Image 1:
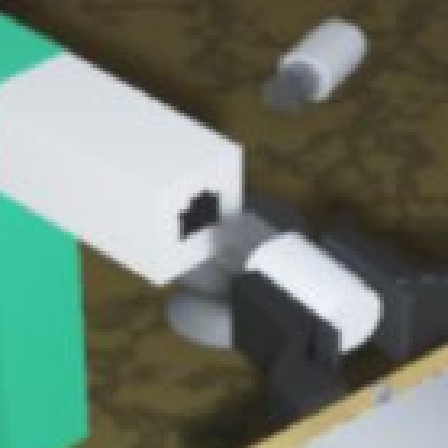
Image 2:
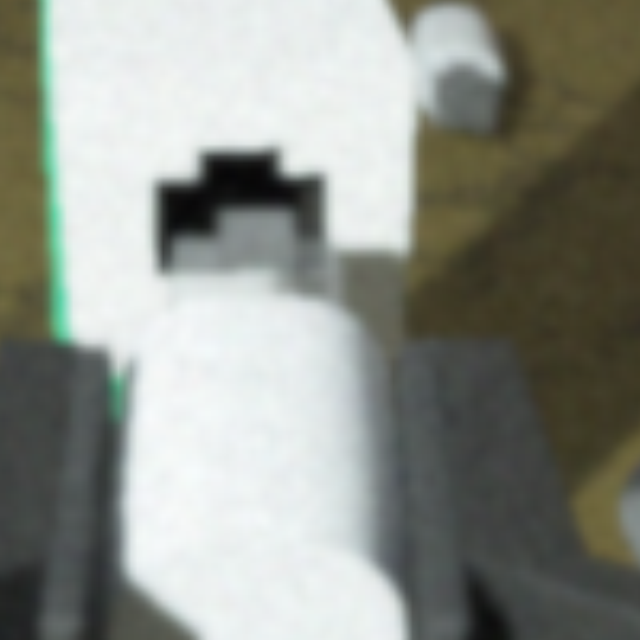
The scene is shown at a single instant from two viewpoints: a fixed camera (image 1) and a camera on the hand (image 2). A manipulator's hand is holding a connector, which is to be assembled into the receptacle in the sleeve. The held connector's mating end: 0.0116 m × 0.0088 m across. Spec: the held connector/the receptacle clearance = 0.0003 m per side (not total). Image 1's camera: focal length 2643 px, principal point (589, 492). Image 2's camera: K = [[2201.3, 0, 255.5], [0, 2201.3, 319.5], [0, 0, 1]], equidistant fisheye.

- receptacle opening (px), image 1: (199, 216)
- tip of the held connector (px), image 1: (229, 232)
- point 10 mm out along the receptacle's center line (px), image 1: (232, 234)
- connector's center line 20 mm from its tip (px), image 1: (288, 276)
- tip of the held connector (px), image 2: (255, 279)
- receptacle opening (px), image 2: (240, 224)
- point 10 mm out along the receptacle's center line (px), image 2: (255, 286)
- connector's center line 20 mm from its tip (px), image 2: (256, 434)
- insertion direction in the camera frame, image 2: [-0.11, -0.48, 0.87]
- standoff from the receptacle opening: 9 mm
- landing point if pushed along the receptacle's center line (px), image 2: (242, 223)
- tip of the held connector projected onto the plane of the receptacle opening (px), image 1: (200, 215)
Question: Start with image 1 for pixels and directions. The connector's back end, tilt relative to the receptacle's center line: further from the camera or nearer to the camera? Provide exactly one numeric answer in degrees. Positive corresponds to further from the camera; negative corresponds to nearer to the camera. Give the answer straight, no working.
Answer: -3
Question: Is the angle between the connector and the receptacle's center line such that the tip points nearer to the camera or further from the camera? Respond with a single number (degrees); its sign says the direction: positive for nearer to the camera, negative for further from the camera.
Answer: -3
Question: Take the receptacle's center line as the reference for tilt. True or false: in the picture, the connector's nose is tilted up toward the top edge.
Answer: True
